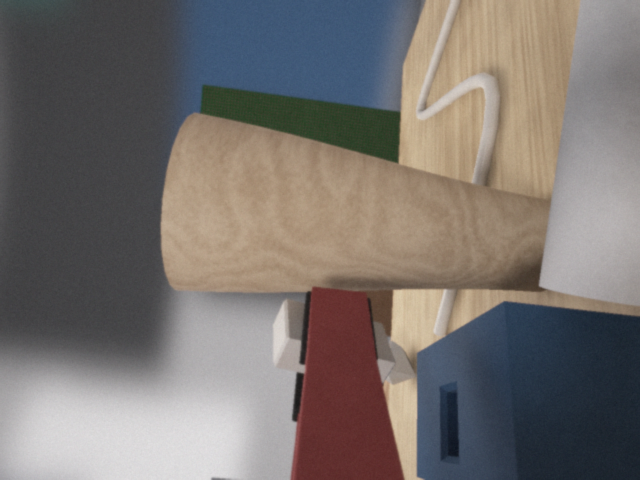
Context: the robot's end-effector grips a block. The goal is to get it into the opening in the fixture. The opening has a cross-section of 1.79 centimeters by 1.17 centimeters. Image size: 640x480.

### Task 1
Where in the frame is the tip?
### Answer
(382, 355)

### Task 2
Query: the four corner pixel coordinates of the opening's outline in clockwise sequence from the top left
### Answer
(441, 391), (455, 387), (456, 457), (442, 455)

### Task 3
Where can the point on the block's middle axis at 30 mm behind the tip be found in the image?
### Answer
(289, 333)

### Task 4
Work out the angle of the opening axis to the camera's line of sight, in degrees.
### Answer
70.5°

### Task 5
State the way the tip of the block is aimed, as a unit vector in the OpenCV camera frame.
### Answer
[0.91, 0.28, 0.29]

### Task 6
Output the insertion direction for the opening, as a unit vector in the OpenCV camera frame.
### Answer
[0.99, 0.12, 0.06]

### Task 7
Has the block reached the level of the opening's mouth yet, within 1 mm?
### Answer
no

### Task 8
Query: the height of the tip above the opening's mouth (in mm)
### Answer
19.9 mm

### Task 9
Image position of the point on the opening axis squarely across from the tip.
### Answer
(380, 415)

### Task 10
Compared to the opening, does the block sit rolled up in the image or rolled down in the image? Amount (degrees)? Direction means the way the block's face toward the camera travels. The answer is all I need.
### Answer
up, 38.6°

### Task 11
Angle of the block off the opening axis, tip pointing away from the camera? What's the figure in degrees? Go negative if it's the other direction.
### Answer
+16.1

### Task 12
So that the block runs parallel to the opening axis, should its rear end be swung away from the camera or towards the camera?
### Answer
away

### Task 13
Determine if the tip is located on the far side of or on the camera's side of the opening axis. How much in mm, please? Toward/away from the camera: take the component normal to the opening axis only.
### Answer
far side, 2.3 mm
